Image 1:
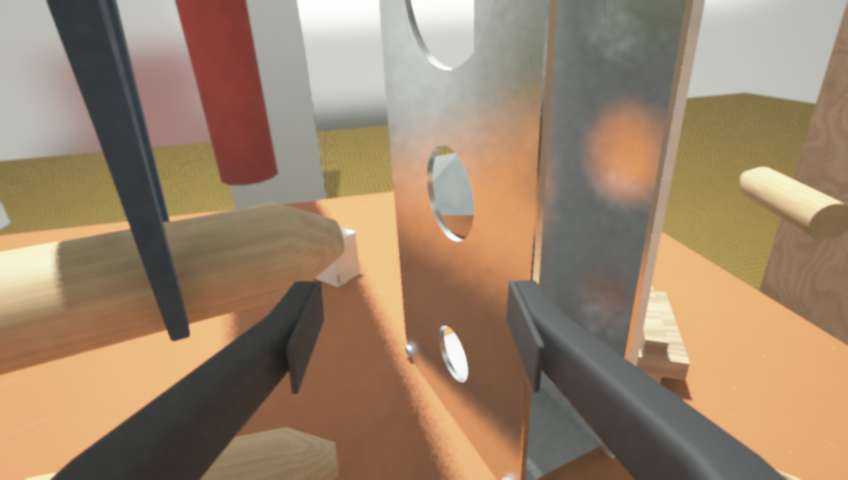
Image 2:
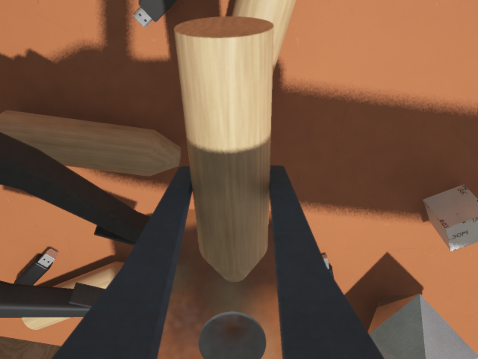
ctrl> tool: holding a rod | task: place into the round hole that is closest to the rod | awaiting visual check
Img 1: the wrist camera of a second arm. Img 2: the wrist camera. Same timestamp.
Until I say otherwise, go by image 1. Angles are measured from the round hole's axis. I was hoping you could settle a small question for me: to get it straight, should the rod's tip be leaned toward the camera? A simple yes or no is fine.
Yes

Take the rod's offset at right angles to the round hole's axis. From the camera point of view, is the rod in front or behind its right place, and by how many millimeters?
Behind, 2.9 mm

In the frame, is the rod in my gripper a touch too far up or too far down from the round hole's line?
down
